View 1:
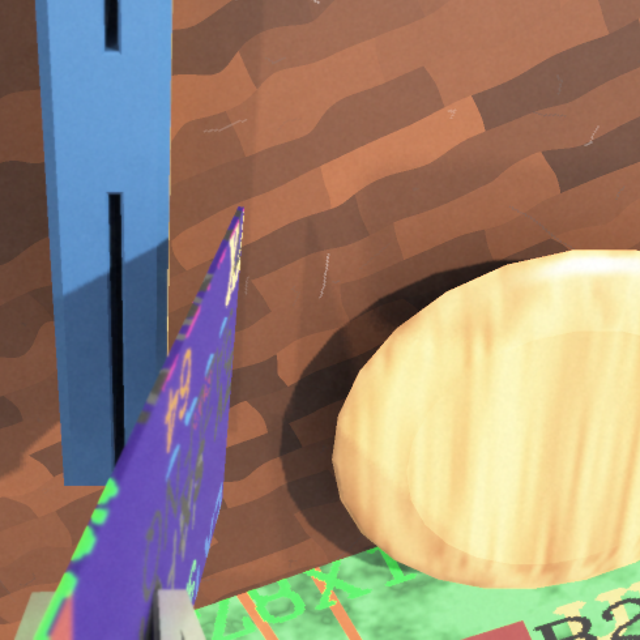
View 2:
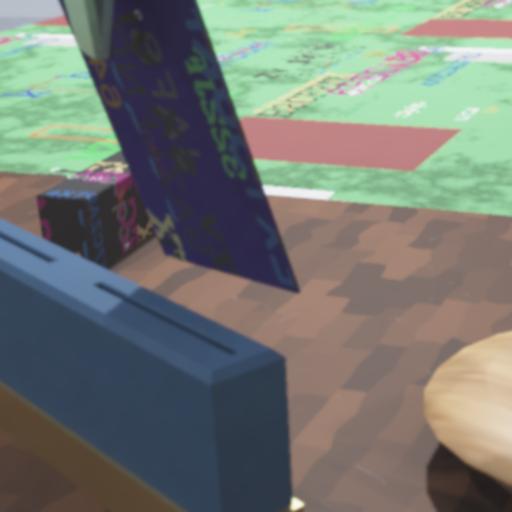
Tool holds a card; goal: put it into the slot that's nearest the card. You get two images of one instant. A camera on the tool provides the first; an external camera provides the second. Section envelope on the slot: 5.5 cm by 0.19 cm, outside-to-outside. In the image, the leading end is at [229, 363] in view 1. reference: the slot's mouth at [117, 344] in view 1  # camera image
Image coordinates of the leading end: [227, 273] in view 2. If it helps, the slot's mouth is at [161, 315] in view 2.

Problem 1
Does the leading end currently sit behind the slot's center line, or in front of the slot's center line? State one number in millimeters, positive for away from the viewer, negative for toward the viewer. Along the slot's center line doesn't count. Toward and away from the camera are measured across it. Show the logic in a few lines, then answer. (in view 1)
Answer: View 1: leading end at [229, 363], slot at [117, 344]
View 2: leading end at [227, 273], slot at [161, 315]
Let g be the gap along the axis, d the offset away from view 1's camera, and s the offset to the right in view 1
s ≈ 18.3 mm
In view 1 it looks 2.5 mm out along the axis: 0.57 g + 0.82 d - 0.09 s = 2.5
In view 2 it looks 8.0 mm out along the axis: 0.93 g - 0.31 d + 0.22 s = 8.0
Solving: g = 4.8 mm, d = 1.7 mm
Answer: 1.7
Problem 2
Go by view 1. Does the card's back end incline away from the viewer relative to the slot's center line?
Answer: No
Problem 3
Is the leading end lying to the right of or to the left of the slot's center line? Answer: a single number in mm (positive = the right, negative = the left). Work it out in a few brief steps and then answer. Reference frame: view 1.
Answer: Leading end at [229, 363], slot at [117, 344]
Gap along the axis ≈ 4.9 mm
Pushed straight in, it lands at [227, 345]
Its miss has a component of 109.5 px to the right
Scale that way ≈ 5.99 px/mm
Offset = 109.5 / 5.99 = 18.3 mm
Answer: 18.3
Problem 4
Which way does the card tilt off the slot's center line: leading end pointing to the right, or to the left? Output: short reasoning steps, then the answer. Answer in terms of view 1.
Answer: Leading end at [229, 363]
50 mm back along its center line: [157, 581]
If it were straight, that would be at [272, 629]
The difference has a component of 112.1 px to the left
At about 9.03 px/mm, that's 112.1 / 9.03 = 12.4 mm
Its back end leans asin(12.4 / 50) = 14° that way, so its leading end points to the right
Answer: Right
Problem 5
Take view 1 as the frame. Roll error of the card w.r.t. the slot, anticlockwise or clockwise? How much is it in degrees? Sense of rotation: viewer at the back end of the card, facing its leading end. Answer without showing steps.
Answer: 1° clockwise
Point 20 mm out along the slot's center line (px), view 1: [114, 422]
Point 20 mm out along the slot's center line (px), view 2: [152, 228]
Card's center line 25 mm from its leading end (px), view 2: [188, 172]
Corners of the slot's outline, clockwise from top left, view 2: [95, 284], [102, 282], [238, 350], [230, 353]
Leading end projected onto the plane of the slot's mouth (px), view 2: [229, 293]
